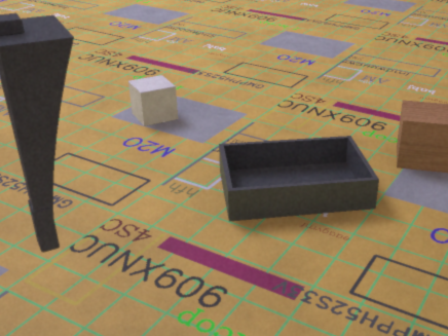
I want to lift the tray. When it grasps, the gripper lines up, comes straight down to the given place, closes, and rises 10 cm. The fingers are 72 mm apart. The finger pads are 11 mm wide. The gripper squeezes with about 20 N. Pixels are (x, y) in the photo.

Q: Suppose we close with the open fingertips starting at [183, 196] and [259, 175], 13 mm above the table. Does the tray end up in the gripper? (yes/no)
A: yes
